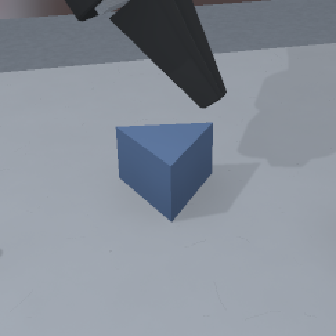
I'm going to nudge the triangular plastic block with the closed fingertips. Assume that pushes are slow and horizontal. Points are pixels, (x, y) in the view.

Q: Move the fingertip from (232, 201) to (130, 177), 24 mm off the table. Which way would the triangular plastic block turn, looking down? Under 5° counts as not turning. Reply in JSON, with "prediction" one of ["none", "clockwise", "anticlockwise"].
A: {"prediction": "clockwise"}

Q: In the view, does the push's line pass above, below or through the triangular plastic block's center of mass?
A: Below it

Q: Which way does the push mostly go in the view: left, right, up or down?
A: left
